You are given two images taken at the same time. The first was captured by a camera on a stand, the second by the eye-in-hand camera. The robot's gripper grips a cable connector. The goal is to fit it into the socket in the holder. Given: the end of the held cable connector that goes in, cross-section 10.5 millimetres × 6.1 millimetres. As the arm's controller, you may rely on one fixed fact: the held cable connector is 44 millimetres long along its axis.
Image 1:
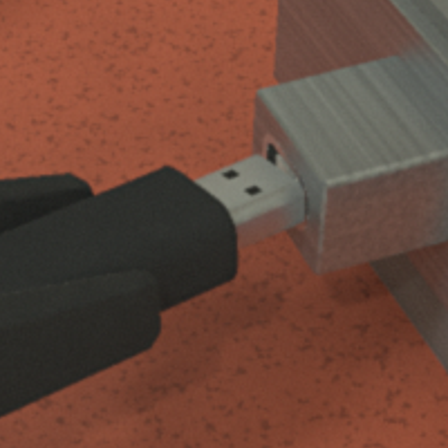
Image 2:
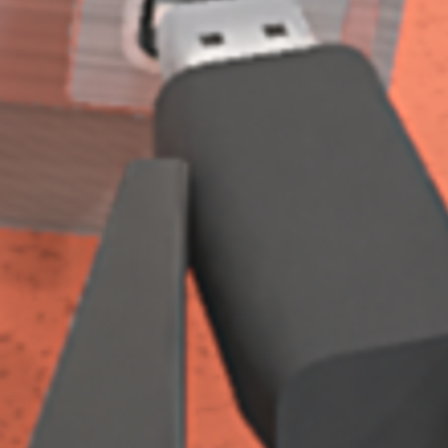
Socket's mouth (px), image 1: (284, 182)
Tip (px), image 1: (279, 187)
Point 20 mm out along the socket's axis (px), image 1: (135, 220)
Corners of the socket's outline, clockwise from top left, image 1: (267, 136), (305, 189), (302, 228), (265, 175)
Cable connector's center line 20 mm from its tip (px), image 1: (145, 245)
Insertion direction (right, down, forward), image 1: [0.96, -0.23, 0.18]
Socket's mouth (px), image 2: (211, 27)
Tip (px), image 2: (226, 32)
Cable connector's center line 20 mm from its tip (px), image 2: (293, 185)
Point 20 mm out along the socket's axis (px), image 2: (211, 181)
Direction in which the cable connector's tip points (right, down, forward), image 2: [-0.28, -0.36, 0.89]
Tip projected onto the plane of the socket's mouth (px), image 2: (226, 24)
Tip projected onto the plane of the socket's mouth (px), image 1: (288, 185)
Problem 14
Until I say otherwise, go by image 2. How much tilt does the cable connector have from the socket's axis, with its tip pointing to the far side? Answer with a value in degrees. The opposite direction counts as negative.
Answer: -1
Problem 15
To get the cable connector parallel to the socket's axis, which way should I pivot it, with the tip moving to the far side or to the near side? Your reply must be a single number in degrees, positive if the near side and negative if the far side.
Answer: -1
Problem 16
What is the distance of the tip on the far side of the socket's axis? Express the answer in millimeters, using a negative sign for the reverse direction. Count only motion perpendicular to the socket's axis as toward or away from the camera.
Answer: 0
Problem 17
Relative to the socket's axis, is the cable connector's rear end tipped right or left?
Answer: Right
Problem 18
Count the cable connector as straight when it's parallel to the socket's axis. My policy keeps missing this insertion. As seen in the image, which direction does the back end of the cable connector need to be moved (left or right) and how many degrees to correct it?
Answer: Left, 12 degrees
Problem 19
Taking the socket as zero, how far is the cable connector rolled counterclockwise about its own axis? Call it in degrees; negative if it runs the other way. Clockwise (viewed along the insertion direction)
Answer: 9
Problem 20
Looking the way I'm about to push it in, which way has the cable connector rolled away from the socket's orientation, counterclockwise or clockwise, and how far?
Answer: Counterclockwise, 9°.
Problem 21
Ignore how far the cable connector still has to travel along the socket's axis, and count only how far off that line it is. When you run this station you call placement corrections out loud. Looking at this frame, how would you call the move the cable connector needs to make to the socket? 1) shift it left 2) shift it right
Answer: 1
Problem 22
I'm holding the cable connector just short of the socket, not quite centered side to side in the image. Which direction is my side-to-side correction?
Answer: Leftward.
